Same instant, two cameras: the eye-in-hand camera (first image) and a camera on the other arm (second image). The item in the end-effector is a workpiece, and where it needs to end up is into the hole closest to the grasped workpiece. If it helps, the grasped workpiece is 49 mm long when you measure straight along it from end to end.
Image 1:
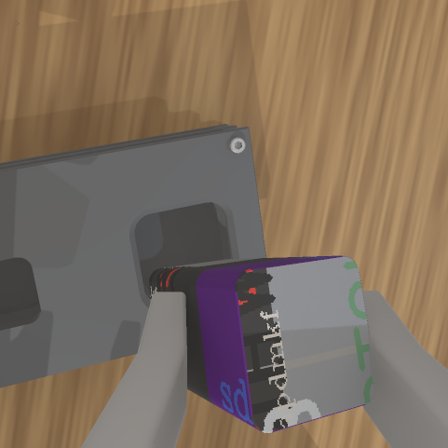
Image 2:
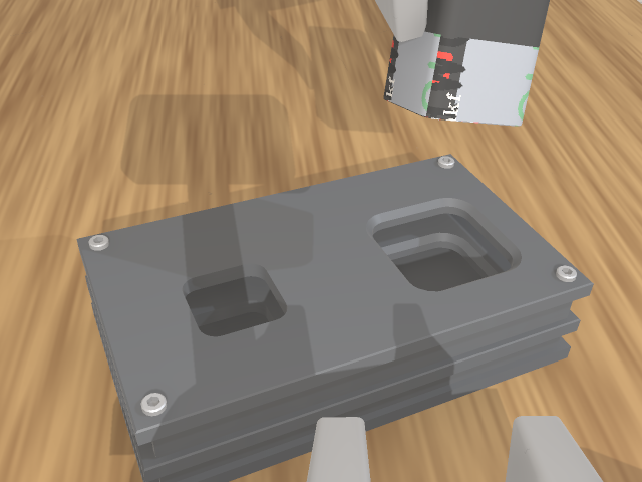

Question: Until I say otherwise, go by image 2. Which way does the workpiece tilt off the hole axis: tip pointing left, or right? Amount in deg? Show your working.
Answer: Tip at (450, 111)
20 mm back along its center line: (465, 30)
If it were straight, that would be at (462, 35)
The difference has a component of 2.3 px right
At about 4.22 px/mm, that's 2.3 / 4.22 = 0.5 mm
Its back end leans asin(0.5 / 20) = 1° that way, so its tip points left
So: 1° left
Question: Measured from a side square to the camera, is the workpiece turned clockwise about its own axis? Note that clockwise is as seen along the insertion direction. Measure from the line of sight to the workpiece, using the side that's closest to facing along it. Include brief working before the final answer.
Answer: Across its tip, its midline runs from (400, 107) to (496, 116)
Square to the camera, that would run from (396, 103) to (505, 120)
So it's rolled about 30° counterclockwise
So: no
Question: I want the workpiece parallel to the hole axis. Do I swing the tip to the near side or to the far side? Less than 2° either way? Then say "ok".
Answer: far side
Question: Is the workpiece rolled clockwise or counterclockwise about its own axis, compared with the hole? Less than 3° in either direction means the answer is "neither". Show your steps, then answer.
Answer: Across its tip, its midline runs from (400, 107) to (496, 116)
Matched to the hole, that would run from (404, 108) to (492, 114)
So it's rolled about 7° clockwise
So: clockwise
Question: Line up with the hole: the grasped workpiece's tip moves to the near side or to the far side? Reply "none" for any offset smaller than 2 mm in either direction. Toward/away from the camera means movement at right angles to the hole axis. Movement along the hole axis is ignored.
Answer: far side
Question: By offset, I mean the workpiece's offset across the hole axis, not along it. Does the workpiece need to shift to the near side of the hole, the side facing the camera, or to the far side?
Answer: far
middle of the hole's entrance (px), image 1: (187, 255)
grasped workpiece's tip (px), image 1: (200, 315)
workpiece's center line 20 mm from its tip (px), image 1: (235, 322)
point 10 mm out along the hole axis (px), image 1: (193, 263)
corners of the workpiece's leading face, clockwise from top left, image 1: (147, 270), (239, 257), (251, 358), (158, 379)
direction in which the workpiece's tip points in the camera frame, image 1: [-0.38, 0.18, 0.91]
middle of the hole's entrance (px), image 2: (442, 240)
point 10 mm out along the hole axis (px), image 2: (446, 213)
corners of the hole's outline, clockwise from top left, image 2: (364, 221), (459, 197), (524, 261), (422, 291)
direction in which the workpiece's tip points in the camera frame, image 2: [-0.13, 0.94, 0.32]
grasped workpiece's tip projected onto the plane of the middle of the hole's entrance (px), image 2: (427, 249)
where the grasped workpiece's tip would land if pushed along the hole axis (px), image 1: (171, 264)
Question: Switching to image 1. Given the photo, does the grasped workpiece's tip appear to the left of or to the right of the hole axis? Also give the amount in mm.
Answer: 5.8 mm left
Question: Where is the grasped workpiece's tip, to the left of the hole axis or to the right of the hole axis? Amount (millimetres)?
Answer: 5.8 mm left
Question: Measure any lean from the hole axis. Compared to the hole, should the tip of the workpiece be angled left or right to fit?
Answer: Right.
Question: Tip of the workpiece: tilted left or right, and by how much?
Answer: Left by 11°
